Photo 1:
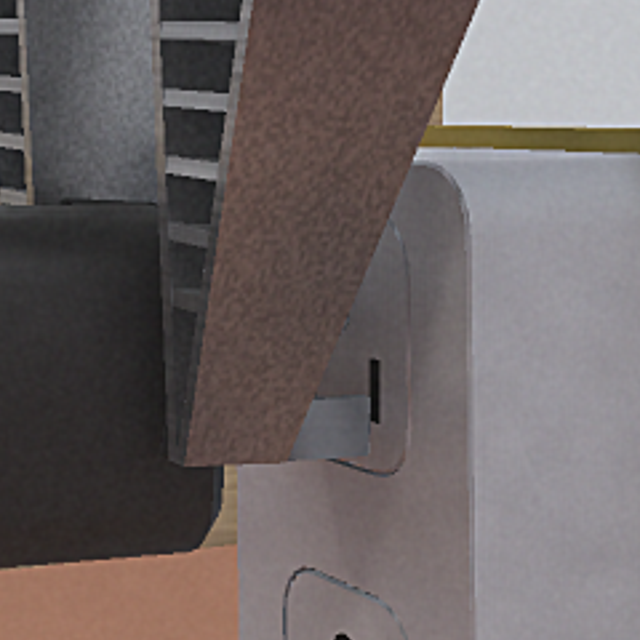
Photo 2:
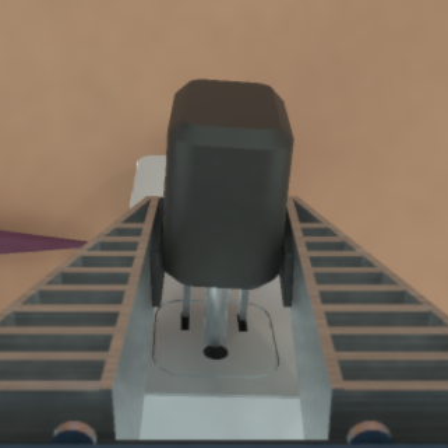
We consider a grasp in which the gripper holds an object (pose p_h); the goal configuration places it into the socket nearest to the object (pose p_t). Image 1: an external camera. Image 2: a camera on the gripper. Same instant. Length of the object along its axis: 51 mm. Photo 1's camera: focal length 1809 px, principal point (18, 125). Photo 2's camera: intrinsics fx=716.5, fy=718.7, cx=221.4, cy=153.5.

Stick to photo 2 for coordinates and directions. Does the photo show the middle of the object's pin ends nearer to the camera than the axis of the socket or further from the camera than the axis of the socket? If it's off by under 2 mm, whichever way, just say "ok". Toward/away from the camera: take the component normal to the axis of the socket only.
Further
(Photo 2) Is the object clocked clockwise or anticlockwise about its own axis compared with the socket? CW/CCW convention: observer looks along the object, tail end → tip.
Clockwise
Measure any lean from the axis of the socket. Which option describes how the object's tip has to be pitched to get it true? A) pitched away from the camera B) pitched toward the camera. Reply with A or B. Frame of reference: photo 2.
B
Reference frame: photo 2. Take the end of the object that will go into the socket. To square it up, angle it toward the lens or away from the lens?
Toward the lens
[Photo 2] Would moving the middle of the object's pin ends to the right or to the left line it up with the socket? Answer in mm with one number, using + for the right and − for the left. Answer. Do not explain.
0.3
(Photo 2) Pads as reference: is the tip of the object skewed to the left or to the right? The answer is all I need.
Left
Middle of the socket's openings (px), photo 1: (341, 335)
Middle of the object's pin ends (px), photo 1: (337, 366)
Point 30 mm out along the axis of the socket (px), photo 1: (92, 355)
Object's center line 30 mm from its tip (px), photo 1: (89, 376)
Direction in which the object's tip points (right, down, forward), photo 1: [0.92, 0.02, 0.39]
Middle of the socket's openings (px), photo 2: (214, 335)
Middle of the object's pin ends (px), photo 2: (214, 324)
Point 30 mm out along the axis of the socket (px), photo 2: (224, 207)
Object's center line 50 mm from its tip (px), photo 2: (230, 107)
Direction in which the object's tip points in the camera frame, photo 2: [-0.07, 0.93, 0.37]
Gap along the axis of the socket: 0.5 mm
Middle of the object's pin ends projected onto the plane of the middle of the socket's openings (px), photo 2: (213, 326)
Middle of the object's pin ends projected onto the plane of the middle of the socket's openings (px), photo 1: (341, 366)
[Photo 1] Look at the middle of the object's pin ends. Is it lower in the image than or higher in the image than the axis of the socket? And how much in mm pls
Lower, 3.3 mm
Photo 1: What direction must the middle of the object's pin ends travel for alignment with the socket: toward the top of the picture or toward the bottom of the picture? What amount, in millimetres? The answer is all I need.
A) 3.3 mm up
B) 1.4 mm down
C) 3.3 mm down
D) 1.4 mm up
A
